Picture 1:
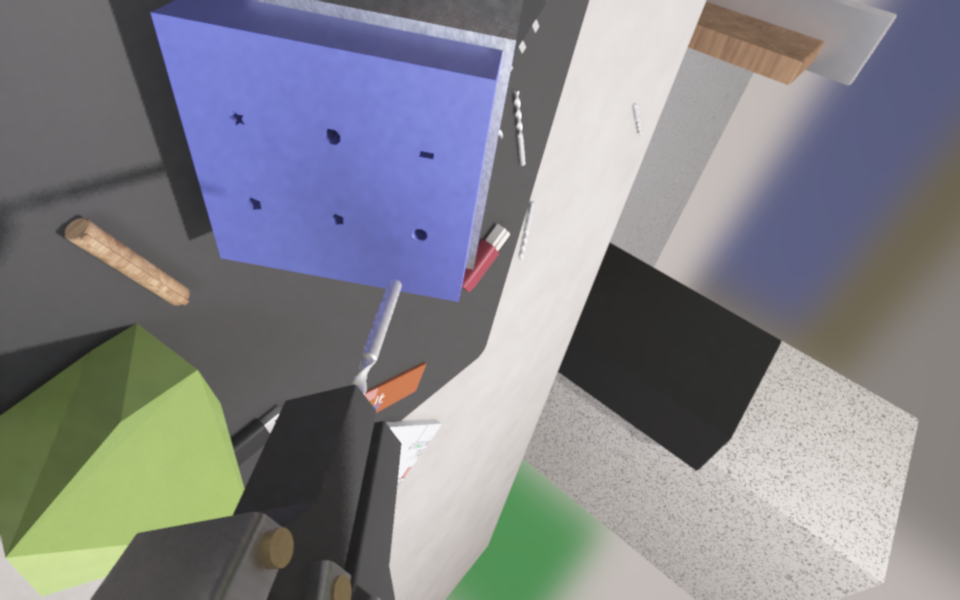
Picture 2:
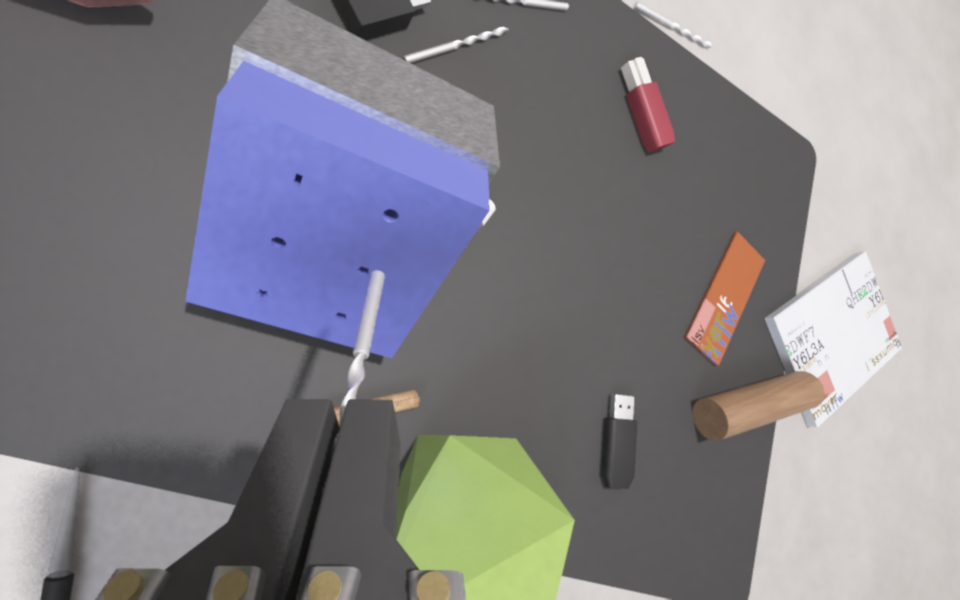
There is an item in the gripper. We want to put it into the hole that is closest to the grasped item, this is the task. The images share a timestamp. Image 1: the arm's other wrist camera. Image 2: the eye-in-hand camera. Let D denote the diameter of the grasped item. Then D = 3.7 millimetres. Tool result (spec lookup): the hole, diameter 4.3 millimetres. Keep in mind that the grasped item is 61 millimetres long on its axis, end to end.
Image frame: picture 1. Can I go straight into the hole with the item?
No. Swing the item's tail end 2° farther from the camera, pivoting on its leading end. Shift the item 2.3 mm right. Then guide it straight in.
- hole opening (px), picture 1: (419, 235)
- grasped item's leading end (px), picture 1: (395, 283)
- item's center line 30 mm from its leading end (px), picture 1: (365, 367)
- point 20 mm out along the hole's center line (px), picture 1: (406, 278)
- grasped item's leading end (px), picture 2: (378, 274)
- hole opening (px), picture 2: (390, 215)
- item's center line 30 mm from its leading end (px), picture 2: (358, 364)
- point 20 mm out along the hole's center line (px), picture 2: (383, 261)
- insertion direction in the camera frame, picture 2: [-0.03, -0.73, 0.68]
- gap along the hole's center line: 23.3 mm
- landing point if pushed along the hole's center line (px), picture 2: (386, 220)
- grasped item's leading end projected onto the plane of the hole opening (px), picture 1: (412, 232)
